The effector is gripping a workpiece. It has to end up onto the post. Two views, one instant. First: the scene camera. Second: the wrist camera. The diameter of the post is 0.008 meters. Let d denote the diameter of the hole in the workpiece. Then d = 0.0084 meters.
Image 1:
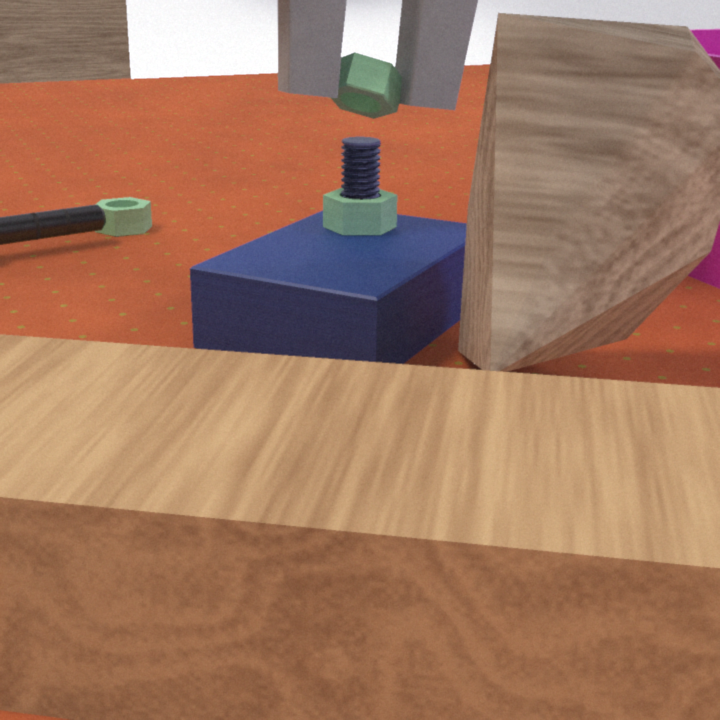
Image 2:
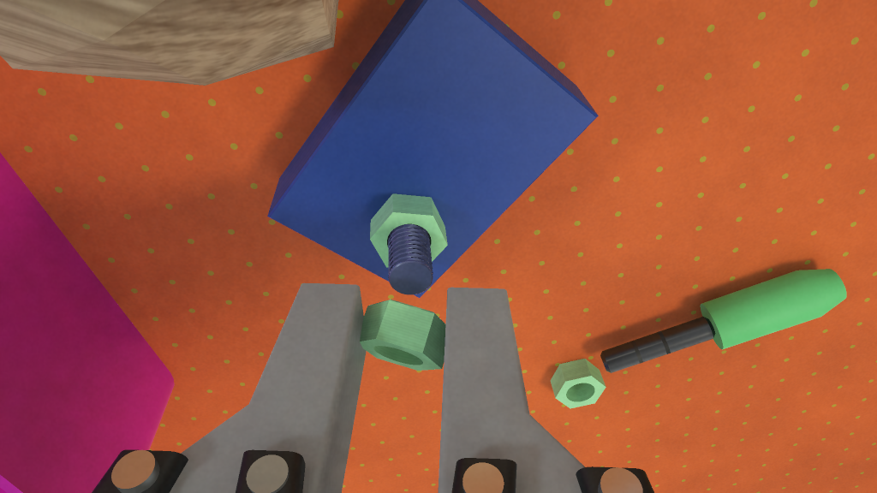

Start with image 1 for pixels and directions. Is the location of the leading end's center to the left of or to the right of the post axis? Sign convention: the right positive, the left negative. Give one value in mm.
-0.2

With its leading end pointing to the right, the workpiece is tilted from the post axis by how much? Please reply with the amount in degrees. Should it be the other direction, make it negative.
-14

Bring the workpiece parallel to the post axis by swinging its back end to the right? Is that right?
No

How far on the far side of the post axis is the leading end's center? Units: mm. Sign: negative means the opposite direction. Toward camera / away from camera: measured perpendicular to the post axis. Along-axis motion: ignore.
2.6

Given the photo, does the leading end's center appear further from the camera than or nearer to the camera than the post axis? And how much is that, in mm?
2.6 mm further

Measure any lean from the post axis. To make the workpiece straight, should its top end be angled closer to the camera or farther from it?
It should be angled closer to the camera.

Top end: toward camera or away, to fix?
toward
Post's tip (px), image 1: (361, 139)
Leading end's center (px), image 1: (360, 102)
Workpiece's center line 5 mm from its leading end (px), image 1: (366, 79)
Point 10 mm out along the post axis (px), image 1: (361, 87)
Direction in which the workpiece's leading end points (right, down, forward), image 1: [-0.25, 0.95, -0.17]
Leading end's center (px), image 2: (410, 317)
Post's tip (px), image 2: (410, 279)
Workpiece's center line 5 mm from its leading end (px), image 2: (401, 345)
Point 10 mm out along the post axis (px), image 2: (412, 319)
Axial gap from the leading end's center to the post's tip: 6.8 mm
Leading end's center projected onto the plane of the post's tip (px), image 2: (409, 290)
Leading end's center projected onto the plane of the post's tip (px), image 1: (360, 137)

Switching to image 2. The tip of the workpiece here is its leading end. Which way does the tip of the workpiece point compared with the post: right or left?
Right

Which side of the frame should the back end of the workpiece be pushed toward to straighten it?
Right

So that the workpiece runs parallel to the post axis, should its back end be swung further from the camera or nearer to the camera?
Nearer
